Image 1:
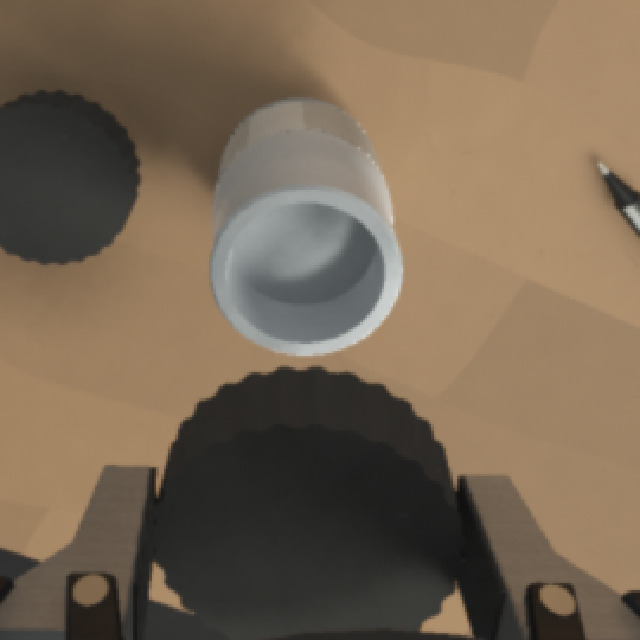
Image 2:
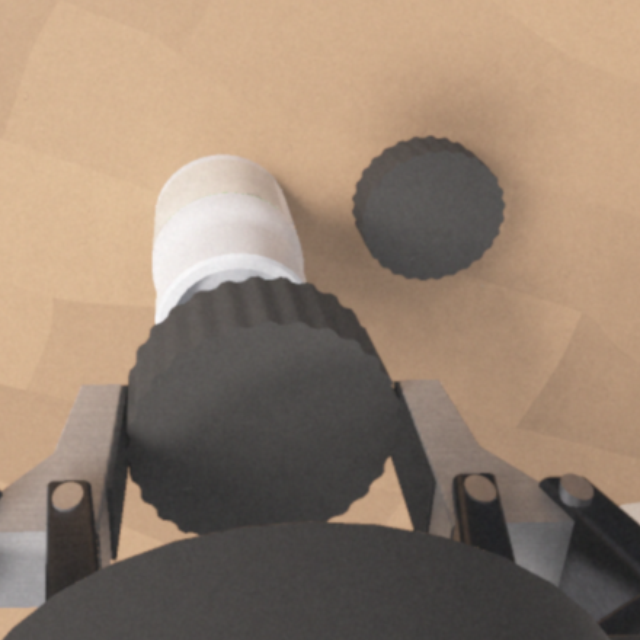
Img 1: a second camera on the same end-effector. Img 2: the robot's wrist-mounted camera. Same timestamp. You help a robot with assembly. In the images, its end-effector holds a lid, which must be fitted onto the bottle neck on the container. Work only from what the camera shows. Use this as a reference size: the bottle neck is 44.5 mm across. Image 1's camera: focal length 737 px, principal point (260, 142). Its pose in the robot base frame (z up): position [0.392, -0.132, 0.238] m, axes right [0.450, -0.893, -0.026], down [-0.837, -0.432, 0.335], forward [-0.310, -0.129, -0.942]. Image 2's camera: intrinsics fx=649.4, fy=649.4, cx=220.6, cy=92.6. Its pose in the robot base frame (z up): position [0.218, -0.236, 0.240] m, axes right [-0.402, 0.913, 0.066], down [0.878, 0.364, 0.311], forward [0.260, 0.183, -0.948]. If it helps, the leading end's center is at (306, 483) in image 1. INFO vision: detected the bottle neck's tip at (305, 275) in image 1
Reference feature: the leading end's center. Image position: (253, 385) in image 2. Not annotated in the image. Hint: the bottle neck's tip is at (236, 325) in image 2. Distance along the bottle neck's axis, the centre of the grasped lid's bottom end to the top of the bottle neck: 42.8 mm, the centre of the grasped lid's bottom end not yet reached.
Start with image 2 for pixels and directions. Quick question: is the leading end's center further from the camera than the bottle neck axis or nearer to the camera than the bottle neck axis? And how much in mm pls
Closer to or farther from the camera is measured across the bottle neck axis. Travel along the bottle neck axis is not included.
Nearer, 18.4 mm

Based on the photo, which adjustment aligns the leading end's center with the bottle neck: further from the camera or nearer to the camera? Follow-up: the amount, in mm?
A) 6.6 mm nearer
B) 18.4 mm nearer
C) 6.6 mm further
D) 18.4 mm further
D

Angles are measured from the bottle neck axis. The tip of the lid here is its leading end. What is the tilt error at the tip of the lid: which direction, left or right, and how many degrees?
Left, 3°
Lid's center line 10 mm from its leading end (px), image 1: (305, 529)
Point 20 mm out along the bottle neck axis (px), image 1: (308, 325)
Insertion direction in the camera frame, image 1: [0.03, -0.34, 0.94]
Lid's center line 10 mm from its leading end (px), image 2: (262, 423)
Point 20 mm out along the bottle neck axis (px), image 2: (243, 377)
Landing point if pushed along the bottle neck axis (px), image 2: (235, 267)
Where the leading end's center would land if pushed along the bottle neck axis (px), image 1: (300, 344)

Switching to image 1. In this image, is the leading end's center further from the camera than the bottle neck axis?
Yes

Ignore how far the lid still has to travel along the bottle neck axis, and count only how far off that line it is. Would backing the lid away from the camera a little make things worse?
Yes
